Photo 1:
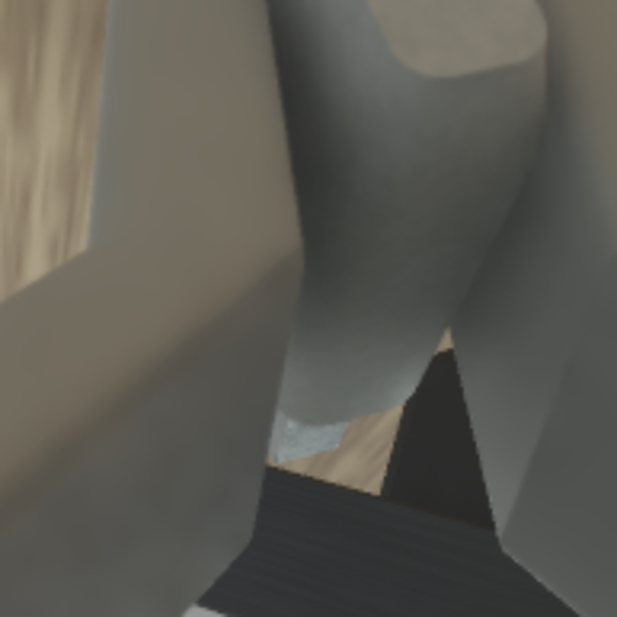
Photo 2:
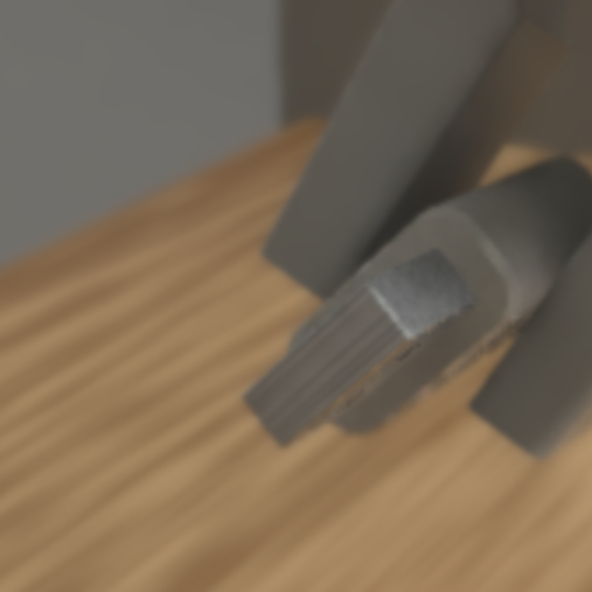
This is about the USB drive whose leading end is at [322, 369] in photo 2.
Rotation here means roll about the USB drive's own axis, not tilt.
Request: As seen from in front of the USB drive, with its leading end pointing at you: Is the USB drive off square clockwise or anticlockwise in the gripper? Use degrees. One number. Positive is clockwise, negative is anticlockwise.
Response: 15.9
